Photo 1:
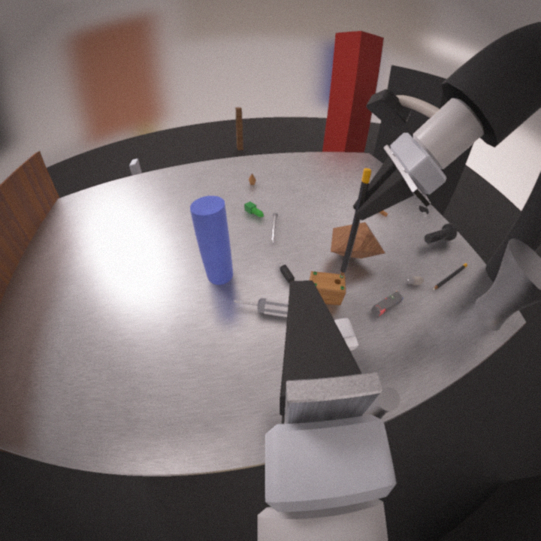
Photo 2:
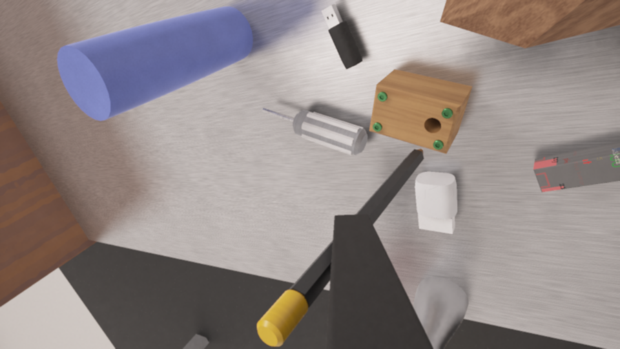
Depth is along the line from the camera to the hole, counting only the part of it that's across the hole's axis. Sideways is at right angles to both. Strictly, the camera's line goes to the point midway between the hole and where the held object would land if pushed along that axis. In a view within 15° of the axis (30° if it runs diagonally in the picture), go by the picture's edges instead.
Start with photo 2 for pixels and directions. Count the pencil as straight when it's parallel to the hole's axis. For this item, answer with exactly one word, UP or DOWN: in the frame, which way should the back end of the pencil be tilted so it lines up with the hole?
DOWN

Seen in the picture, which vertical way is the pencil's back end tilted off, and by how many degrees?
Up, 7°

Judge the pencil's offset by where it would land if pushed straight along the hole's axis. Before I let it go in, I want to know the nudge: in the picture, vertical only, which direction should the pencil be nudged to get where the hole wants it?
Up
